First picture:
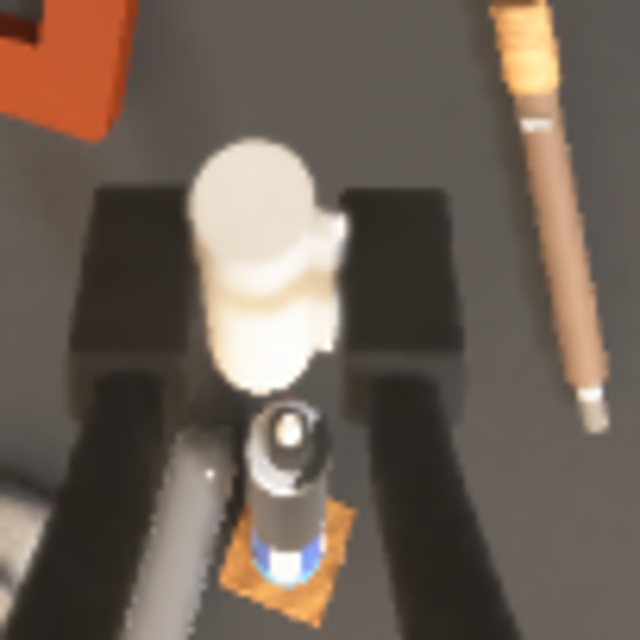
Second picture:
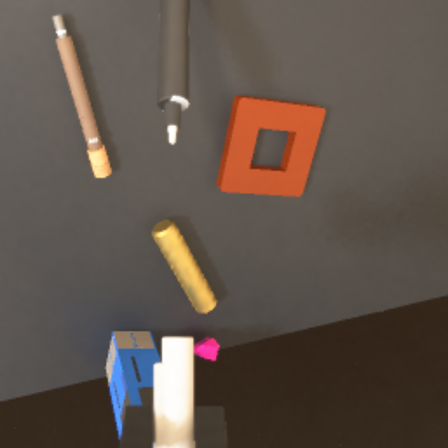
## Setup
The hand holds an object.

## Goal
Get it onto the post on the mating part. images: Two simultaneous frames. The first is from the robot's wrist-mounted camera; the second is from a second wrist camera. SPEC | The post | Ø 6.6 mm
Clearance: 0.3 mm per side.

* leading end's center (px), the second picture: [177, 337]
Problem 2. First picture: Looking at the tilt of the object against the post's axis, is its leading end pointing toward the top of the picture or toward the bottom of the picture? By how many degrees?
1° down
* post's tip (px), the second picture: [172, 142]
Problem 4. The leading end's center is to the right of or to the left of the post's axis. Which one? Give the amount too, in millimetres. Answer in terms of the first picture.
2.9 mm left
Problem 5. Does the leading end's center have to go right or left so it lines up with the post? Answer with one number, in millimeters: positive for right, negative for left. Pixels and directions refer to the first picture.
2.9
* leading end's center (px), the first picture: [262, 337]
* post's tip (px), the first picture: [289, 421]
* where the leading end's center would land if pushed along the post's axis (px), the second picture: [180, 134]
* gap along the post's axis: 69.7 mm
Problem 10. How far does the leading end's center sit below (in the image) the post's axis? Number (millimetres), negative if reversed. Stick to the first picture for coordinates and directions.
6.9
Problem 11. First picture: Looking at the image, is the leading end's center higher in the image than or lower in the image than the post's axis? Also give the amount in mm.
6.9 mm lower
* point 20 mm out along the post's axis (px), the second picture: [171, 194]
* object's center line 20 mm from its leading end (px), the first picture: [257, 273]
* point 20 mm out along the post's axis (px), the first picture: [290, 384]
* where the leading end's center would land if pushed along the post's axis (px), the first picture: [266, 480]
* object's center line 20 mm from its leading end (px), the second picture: [177, 403]
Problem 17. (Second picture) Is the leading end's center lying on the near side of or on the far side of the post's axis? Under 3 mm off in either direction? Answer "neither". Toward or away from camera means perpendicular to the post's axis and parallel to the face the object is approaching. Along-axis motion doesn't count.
near side
